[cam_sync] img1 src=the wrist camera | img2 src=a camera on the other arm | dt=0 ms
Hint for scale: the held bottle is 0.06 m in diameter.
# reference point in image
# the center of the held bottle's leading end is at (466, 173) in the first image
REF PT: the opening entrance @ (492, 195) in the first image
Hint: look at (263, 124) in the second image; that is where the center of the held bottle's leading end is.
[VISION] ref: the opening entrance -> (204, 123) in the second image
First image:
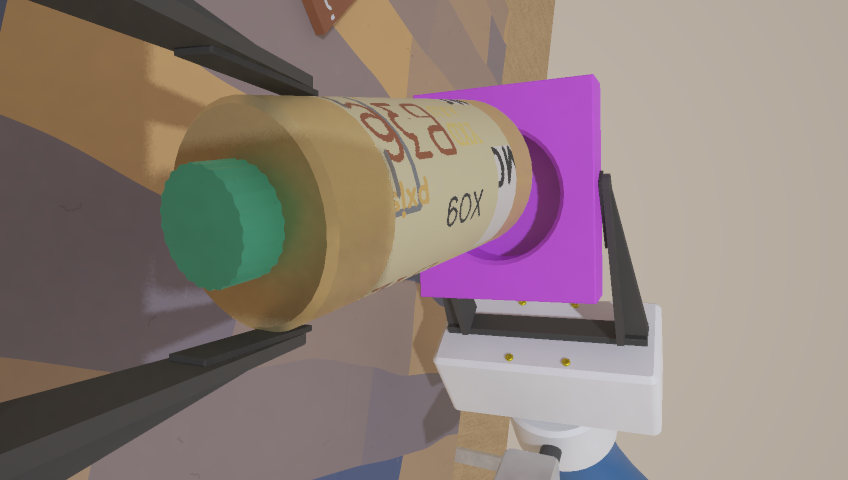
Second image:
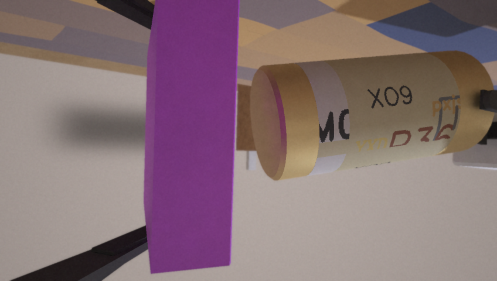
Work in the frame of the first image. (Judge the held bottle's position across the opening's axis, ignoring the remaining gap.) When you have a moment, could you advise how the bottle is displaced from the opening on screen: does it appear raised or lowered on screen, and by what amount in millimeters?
Raised, 10 mm

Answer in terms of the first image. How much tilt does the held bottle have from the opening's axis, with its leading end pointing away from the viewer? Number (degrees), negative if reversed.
-9

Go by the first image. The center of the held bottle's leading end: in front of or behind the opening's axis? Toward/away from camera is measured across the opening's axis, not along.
Behind
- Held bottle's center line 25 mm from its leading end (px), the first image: (435, 179)
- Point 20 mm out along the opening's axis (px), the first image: (479, 196)
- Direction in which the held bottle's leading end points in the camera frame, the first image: [0.53, -0.20, 0.82]
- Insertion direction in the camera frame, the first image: [0.41, -0.09, 0.91]
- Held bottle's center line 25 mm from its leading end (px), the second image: (307, 119)
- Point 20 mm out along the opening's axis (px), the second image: (246, 124)
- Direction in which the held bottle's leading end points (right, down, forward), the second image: [-0.97, 0.13, -0.21]
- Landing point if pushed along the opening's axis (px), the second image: (201, 121)
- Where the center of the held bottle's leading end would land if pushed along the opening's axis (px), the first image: (490, 175)
